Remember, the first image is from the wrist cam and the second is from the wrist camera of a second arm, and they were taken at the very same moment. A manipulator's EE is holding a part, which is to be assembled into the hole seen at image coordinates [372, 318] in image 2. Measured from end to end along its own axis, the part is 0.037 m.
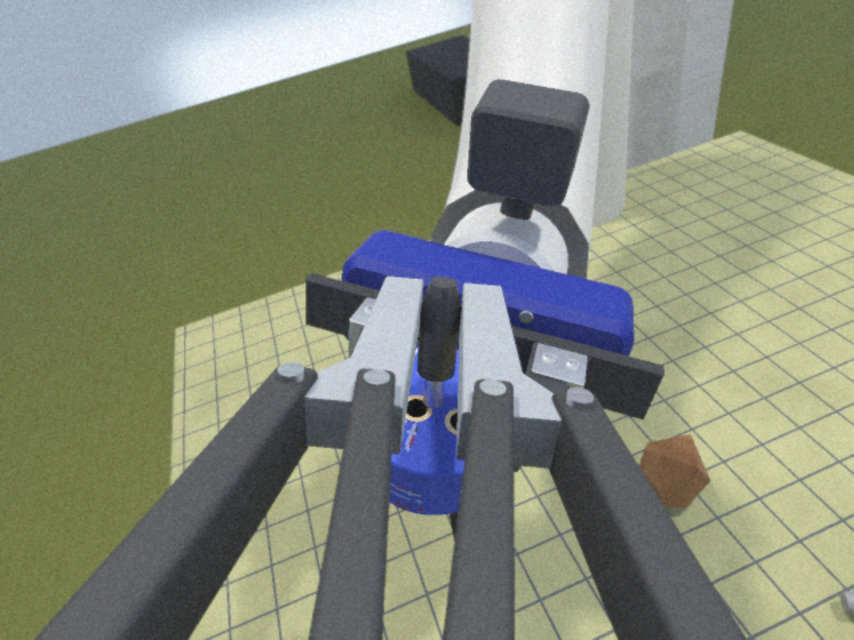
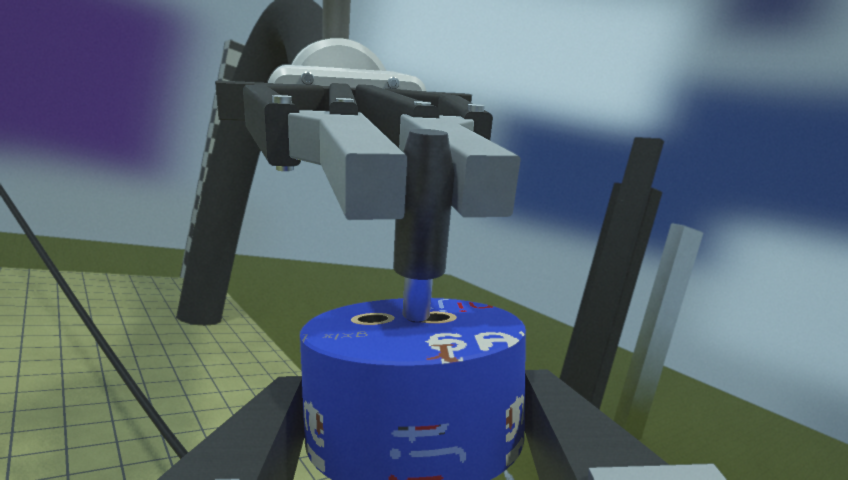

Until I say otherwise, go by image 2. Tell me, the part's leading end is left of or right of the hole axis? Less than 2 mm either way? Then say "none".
Right
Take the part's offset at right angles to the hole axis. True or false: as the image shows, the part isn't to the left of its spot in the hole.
True
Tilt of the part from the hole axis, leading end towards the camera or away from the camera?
Away
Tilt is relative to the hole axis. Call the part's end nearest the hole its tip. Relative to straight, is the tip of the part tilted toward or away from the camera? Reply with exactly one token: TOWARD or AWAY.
AWAY
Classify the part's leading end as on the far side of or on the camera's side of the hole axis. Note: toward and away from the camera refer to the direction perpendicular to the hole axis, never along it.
Camera's side
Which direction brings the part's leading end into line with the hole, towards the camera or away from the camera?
Away
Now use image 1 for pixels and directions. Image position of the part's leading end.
(432, 404)
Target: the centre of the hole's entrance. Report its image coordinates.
(461, 421)
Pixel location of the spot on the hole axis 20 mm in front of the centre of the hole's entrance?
(469, 374)
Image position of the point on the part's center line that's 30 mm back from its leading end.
(441, 307)
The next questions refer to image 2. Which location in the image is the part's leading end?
(415, 317)
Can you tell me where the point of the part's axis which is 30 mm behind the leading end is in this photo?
(426, 171)
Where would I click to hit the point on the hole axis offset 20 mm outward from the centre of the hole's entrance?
(370, 221)
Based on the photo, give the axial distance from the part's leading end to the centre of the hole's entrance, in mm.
1 mm
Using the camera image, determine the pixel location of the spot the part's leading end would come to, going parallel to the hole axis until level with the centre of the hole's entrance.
(416, 320)
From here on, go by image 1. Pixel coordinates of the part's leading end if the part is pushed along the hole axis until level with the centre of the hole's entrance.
(432, 405)
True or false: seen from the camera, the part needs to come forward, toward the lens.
True
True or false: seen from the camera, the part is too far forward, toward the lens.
False
